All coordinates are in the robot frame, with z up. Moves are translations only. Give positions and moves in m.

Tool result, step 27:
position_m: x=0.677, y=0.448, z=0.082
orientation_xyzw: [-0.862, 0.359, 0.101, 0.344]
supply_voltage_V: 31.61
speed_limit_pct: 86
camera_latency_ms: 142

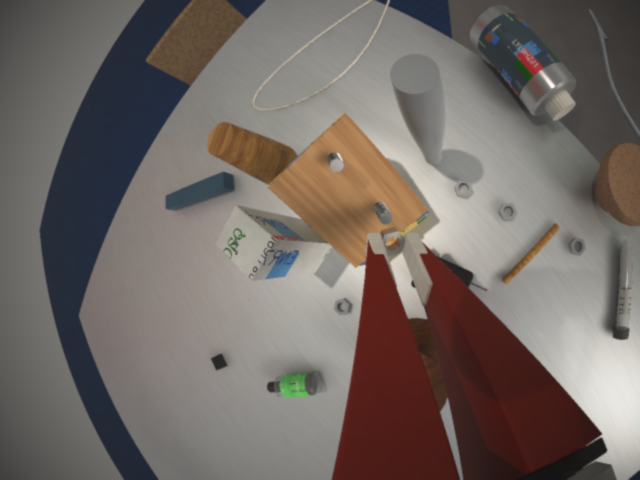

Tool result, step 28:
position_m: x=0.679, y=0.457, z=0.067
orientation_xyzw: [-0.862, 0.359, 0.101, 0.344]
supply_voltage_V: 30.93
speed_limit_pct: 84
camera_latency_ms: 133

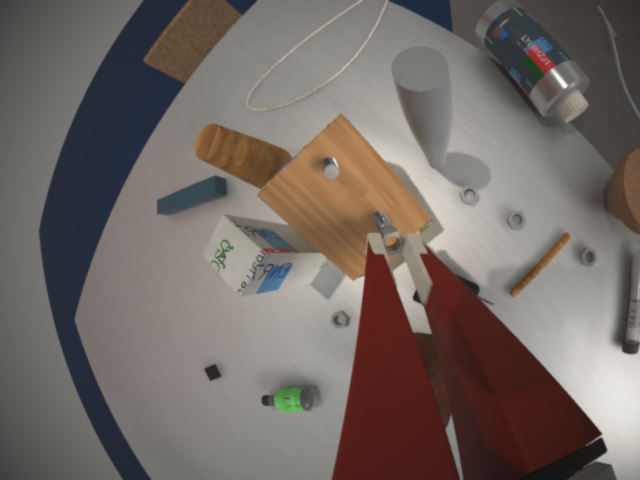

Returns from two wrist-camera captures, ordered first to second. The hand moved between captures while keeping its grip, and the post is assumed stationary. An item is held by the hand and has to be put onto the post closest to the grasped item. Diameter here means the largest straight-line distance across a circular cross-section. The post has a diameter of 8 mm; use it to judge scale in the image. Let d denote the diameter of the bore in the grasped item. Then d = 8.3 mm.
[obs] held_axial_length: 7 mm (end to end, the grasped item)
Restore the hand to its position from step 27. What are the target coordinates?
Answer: x=0.677, y=0.448, z=0.082
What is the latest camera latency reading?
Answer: 133 ms
